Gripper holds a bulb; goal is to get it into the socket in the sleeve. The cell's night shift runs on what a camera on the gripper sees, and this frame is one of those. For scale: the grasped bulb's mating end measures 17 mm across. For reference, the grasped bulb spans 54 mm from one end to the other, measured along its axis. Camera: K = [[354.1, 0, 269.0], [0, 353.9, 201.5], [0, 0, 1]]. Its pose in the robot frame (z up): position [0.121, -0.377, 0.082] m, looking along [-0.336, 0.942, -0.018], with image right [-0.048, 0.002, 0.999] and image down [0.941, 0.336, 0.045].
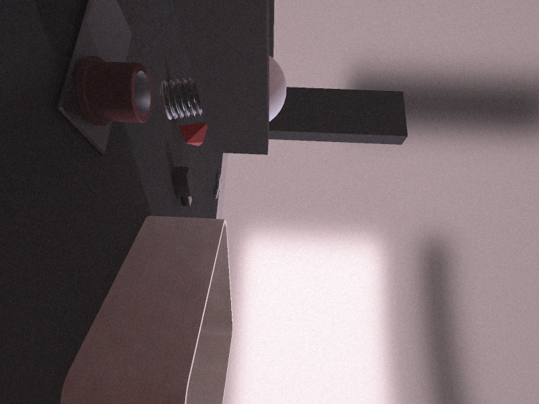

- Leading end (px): (165, 100)
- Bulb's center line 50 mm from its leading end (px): (277, 85)
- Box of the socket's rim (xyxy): [134, 71, 150, 115]
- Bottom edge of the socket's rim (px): (144, 115)
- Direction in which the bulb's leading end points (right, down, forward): [-0.99, 0.16, -0.06]
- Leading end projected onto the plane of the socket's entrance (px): (147, 100)

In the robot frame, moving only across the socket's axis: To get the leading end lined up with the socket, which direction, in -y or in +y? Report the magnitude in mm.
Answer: -y, 5.8 mm

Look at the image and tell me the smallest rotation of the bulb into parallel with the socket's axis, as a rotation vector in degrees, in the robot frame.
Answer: [0, 12, 0]

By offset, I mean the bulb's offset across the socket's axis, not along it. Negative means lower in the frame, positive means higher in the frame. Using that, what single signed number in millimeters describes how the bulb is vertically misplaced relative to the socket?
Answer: -2.7 mm

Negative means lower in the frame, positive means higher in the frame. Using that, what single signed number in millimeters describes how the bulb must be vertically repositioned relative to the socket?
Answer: +2.7 mm

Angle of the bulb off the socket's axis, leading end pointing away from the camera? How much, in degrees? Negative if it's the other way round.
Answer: -7

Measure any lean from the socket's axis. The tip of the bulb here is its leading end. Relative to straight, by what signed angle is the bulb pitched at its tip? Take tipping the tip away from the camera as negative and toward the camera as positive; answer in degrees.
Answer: +7°

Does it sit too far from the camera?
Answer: Yes.

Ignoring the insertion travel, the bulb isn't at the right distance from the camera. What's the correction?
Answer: Bring it closer to the camera.

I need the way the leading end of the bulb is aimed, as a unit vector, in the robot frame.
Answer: [0.21, 0.00, -0.98]

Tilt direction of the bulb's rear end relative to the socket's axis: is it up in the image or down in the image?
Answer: Up
